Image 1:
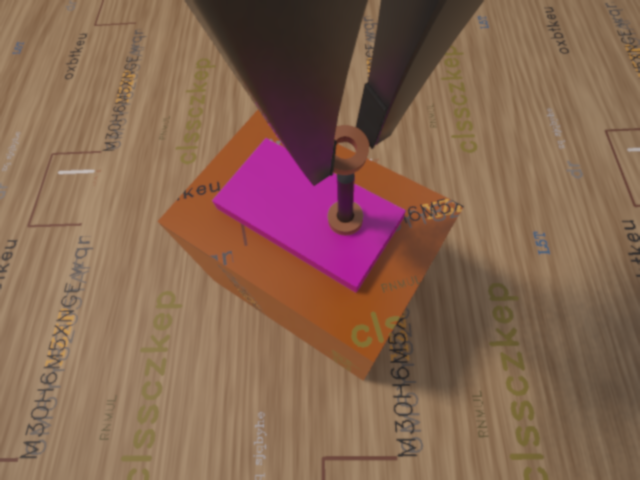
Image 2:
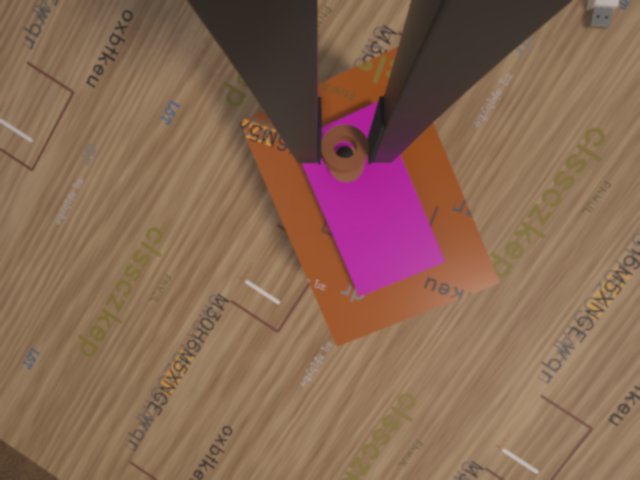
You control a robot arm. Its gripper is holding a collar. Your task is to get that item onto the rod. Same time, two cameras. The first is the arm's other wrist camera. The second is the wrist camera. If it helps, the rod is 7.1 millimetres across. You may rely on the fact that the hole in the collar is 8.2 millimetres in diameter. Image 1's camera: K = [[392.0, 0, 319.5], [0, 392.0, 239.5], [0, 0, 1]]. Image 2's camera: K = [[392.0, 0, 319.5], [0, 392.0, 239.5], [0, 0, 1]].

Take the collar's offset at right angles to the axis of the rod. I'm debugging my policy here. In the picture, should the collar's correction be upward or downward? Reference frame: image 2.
Upward

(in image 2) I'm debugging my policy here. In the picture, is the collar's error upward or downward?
Downward

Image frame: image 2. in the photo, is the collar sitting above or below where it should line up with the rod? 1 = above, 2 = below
2

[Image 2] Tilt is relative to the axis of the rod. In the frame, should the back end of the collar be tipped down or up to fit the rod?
down

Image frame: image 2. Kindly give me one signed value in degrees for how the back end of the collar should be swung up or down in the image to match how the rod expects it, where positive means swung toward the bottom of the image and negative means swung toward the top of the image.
+14°

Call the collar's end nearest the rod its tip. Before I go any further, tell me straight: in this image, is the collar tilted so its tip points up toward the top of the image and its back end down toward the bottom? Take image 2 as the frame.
No

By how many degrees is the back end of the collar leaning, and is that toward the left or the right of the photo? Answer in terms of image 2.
5°, toward the right.

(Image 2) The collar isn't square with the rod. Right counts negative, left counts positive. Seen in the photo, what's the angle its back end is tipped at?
-5°
